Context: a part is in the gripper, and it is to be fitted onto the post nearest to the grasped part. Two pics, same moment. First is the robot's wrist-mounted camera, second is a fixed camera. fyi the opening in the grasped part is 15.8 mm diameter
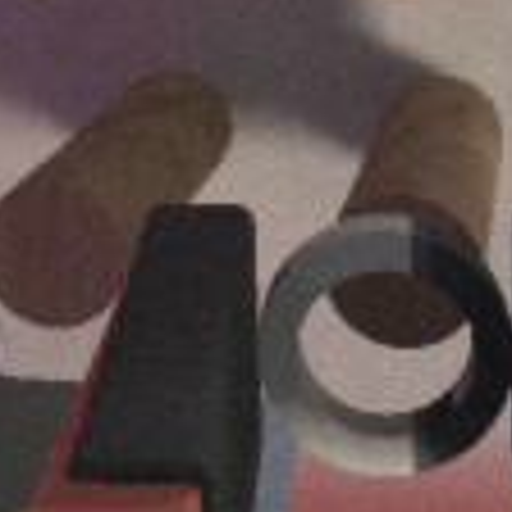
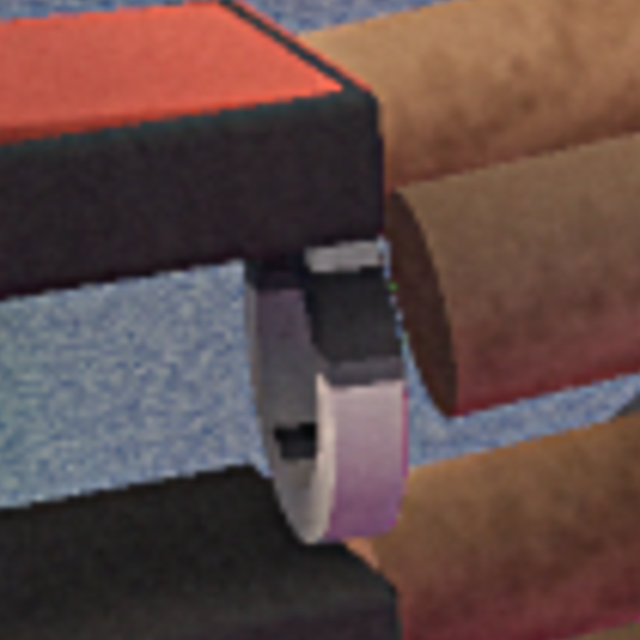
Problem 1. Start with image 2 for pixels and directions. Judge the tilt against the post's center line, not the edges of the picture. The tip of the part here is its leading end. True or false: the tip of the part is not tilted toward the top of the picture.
True
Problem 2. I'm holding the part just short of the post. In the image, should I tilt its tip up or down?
Up
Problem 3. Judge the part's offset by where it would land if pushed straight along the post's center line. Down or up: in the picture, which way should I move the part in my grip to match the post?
up
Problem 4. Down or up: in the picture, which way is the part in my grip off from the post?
down
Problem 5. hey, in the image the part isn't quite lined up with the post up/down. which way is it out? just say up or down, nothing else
down
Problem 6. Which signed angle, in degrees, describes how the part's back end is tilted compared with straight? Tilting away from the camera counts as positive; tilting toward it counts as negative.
-3°
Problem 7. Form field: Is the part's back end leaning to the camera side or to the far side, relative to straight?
The back end leans 3° to the camera side.
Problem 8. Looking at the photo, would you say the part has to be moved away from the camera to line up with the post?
Yes
